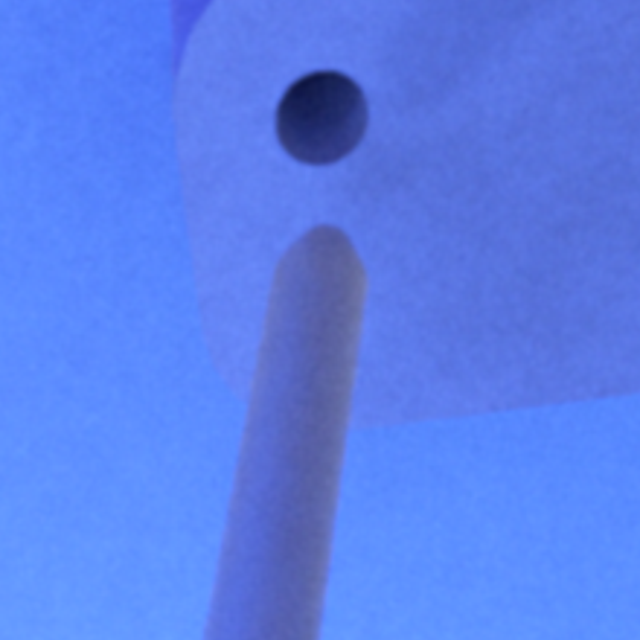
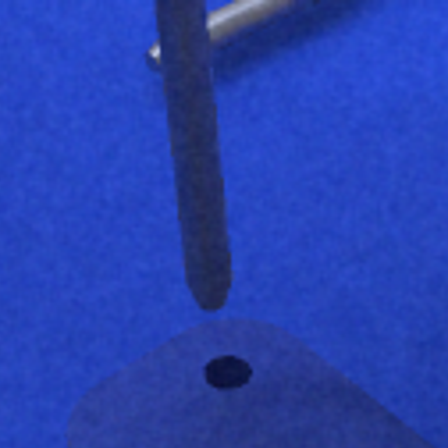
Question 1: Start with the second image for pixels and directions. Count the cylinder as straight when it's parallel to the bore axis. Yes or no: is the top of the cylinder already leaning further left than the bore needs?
yes
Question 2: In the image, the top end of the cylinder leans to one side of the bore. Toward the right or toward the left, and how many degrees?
Toward the left, 2°
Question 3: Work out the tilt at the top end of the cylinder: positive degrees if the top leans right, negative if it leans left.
-2°
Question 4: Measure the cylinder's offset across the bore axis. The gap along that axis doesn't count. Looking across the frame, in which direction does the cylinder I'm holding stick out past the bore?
To the left.
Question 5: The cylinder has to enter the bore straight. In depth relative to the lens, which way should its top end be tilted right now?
Toward the lens
